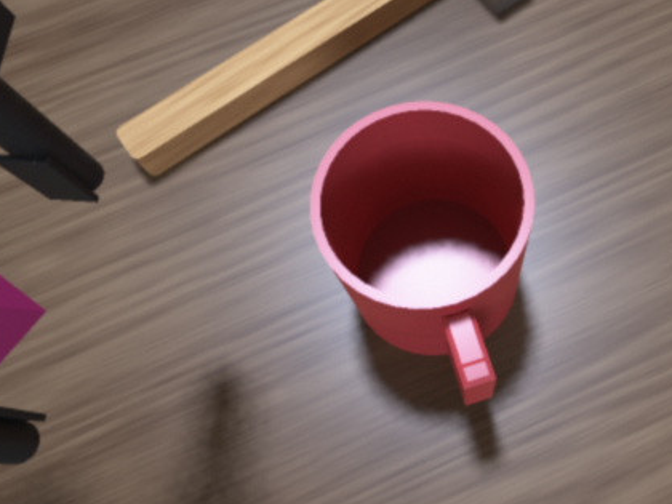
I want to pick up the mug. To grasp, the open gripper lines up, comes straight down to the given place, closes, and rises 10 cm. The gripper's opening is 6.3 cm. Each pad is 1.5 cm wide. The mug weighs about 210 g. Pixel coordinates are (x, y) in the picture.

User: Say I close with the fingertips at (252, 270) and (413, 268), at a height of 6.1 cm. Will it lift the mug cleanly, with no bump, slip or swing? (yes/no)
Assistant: yes
